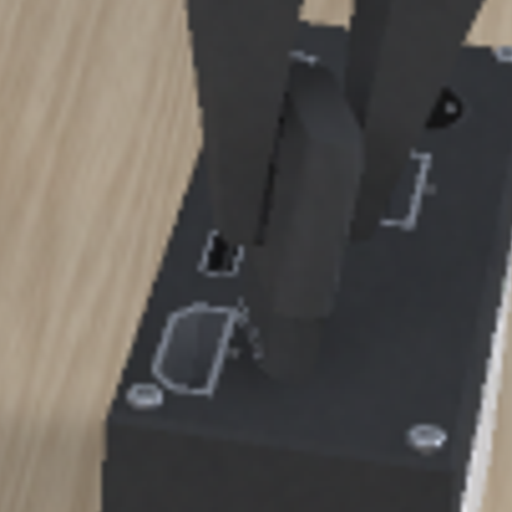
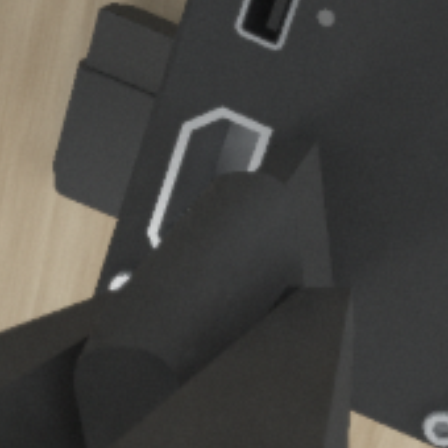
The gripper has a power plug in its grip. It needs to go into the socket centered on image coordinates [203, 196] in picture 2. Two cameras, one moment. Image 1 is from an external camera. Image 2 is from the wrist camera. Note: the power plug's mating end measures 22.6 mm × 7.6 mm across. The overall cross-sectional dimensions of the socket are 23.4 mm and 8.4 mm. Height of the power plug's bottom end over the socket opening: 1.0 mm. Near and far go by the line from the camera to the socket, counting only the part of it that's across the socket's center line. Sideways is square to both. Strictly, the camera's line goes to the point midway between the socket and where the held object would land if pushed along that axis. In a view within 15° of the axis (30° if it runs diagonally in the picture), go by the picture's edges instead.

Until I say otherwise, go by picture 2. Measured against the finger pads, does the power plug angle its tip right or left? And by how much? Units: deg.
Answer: 0°

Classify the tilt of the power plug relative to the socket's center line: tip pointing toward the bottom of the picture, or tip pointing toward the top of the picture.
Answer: Up

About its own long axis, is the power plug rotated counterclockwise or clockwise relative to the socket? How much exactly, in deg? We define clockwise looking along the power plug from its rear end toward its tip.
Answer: 24° counterclockwise

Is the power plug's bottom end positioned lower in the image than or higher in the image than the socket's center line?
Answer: Lower

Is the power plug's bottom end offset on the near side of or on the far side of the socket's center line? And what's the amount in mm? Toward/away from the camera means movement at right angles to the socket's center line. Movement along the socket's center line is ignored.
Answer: 7.6 mm to the near side

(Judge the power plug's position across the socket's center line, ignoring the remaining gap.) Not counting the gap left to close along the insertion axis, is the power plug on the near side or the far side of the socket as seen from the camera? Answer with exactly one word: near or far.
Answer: near
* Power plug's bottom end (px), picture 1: [271, 344]
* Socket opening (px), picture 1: [192, 347]
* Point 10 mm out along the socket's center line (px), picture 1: [196, 296]
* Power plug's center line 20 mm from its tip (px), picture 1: [291, 242]
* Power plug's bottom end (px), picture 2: [297, 220]
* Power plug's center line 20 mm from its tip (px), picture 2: [243, 304]
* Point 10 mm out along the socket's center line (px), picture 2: [164, 229]
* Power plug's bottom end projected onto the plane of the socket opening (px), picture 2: [300, 217]
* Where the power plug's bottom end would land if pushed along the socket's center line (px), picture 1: [270, 348]
